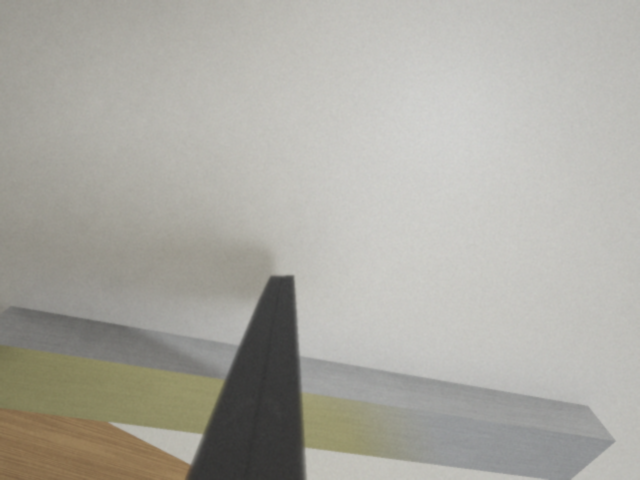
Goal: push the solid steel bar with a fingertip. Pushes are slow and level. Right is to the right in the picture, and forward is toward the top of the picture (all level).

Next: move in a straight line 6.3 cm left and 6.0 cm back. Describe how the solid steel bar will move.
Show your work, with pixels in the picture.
The push goes from (284, 299) to (126, 426).
In the picture, it goes mostly left.
The center of mass is at (327, 406). Projected to the push's height, it's at (327, 414).
The push's line passes above the center of mass.
Pushing left, above the center of mass, turns it counterclockwise.
Answer: It slides, and turns counterclockwise by about 20° (seen from above).

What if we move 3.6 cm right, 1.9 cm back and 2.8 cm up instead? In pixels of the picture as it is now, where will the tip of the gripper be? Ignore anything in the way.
(424, 426)

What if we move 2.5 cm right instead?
(367, 297)

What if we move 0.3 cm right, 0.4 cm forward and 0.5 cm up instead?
(292, 299)
